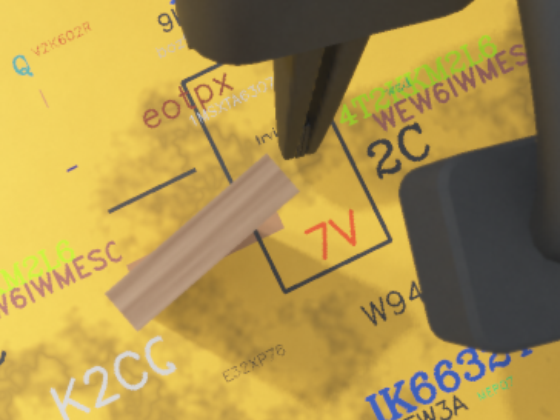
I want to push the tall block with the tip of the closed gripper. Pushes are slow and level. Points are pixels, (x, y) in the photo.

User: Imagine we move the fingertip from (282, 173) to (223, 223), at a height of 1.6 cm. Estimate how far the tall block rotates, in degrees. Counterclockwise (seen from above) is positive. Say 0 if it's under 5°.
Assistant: 0
